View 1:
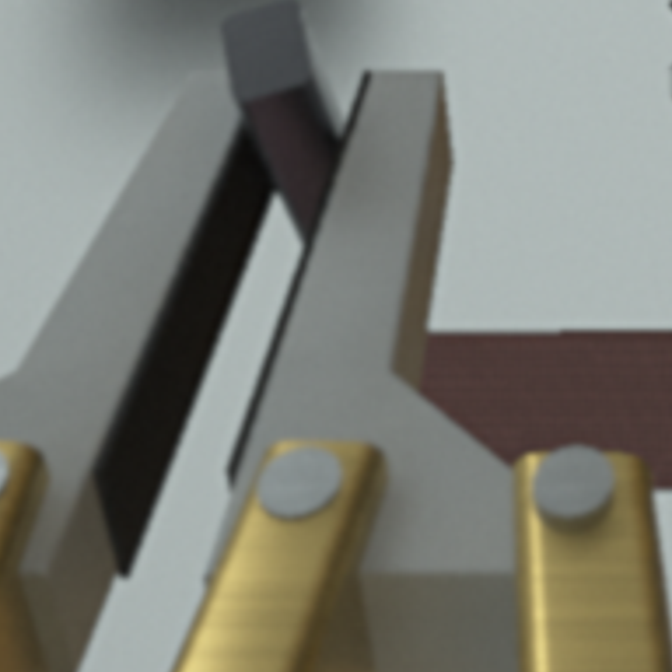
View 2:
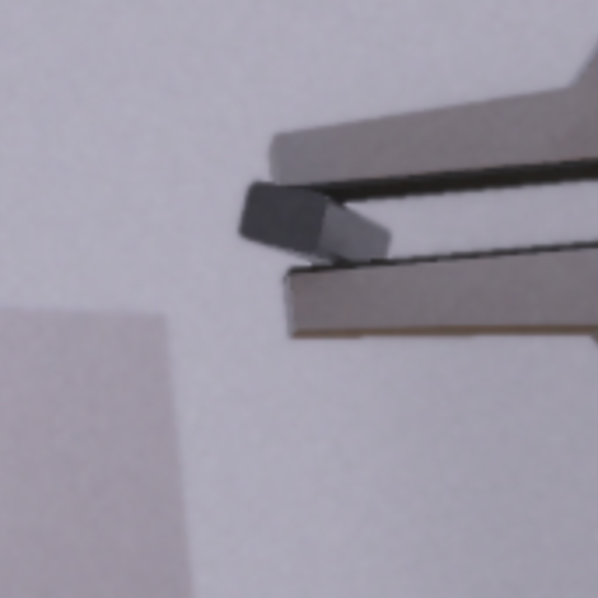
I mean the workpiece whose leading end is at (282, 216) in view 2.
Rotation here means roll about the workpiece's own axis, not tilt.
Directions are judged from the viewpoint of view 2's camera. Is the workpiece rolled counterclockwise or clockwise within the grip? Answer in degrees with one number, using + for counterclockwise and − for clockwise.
-20
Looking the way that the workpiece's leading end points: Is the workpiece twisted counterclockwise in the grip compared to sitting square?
yes
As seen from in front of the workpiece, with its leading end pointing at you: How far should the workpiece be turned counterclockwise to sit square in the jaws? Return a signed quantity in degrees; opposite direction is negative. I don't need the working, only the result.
20
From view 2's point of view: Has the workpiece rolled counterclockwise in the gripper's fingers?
no
